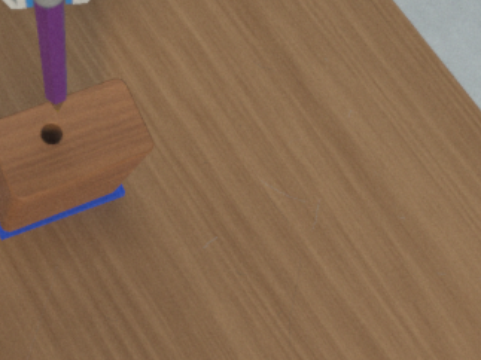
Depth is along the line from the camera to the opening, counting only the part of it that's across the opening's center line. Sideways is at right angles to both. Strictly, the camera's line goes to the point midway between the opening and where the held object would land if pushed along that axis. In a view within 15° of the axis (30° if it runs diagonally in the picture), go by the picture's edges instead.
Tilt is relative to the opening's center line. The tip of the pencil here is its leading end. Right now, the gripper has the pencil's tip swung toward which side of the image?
Right

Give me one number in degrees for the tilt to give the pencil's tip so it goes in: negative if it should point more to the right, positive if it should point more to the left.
+8°

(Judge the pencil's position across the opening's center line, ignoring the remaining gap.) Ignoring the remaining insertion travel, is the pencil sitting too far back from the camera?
Yes.

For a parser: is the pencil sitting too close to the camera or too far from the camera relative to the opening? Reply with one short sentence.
It is too far from the camera.

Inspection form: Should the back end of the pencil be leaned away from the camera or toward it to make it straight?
The back end should be leaned 4° away from the camera.
